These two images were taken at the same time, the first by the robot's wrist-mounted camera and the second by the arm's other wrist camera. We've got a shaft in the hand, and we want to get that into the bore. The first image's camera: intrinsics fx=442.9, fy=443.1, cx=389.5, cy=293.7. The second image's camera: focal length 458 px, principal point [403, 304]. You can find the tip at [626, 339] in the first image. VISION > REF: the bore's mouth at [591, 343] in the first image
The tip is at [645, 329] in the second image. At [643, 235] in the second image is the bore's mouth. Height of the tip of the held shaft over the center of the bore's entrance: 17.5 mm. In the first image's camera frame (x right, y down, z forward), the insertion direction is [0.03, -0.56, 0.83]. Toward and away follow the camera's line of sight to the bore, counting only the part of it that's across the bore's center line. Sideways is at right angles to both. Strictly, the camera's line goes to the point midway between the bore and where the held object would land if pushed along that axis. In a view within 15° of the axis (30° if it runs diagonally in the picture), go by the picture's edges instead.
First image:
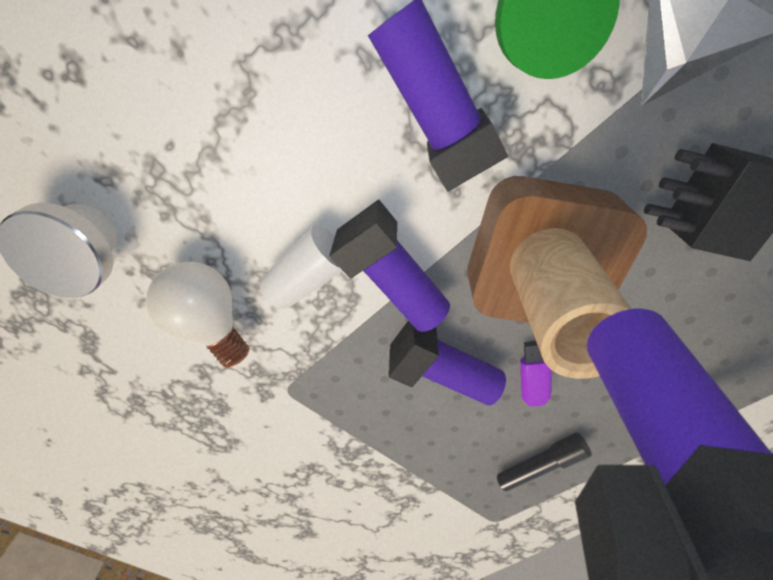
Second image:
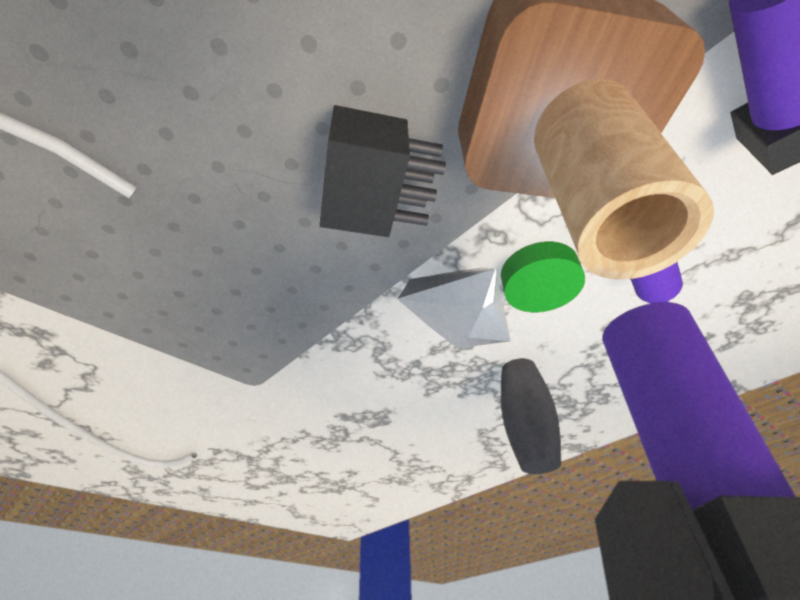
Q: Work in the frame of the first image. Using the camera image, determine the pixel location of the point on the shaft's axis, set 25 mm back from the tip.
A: [672, 410]
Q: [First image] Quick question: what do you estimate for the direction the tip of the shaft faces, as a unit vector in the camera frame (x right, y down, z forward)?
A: [0.03, -0.56, 0.83]
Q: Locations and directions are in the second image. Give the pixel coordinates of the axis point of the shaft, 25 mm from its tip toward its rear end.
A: [688, 419]
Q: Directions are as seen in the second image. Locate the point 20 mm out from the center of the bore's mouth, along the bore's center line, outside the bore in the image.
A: [676, 293]
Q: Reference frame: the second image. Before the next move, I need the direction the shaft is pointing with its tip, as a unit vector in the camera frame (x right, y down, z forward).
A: [-0.03, -0.75, 0.66]
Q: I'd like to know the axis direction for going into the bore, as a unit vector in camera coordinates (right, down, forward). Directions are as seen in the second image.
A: [-0.03, -0.75, 0.66]
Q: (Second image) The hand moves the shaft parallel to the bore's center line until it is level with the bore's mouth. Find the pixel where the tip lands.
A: [622, 279]
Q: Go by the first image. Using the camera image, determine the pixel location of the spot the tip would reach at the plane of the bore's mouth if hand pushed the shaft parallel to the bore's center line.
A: [603, 303]
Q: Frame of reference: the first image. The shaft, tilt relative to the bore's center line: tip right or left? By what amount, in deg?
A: 0.0°
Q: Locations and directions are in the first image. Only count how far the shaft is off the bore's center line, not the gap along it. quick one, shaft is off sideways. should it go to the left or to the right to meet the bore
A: to the left
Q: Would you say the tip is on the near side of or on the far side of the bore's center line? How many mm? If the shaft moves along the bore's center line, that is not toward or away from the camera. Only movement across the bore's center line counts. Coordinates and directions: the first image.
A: 13.2 mm to the near side
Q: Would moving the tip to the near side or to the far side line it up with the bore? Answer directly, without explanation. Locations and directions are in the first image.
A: far side
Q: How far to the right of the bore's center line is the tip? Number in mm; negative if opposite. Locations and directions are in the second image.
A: -9.4
